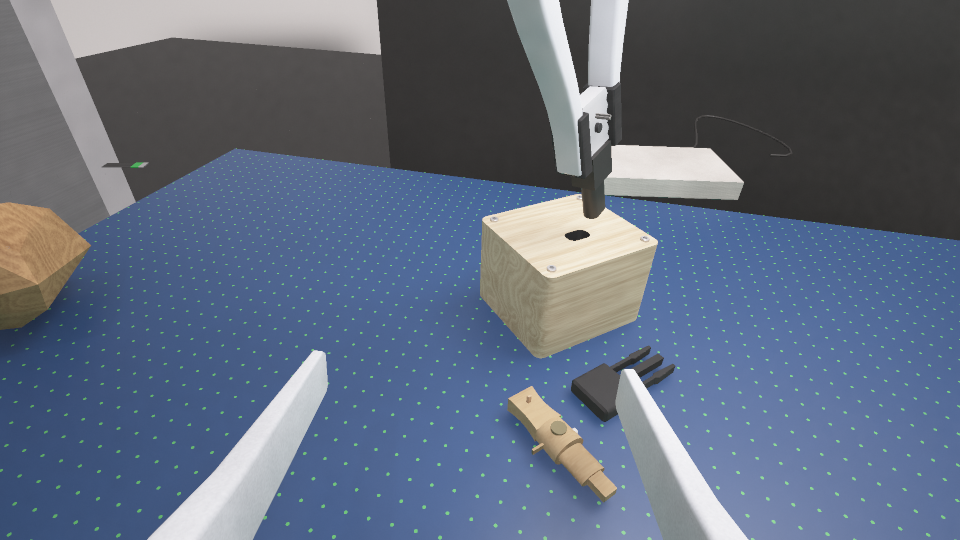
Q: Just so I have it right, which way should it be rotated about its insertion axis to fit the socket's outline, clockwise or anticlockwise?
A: Clockwise
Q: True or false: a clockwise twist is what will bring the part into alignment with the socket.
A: True
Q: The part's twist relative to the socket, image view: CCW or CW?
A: CCW
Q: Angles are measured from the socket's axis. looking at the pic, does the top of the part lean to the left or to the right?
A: left
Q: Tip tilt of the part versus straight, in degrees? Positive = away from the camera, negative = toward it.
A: +10°
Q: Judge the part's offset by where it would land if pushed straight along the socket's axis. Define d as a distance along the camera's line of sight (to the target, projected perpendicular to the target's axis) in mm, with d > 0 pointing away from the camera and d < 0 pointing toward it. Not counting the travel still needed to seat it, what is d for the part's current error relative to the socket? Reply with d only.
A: 5.7
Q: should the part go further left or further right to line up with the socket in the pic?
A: further left
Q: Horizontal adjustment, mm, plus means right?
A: -6.0 mm
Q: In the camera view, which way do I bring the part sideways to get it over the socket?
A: To the left
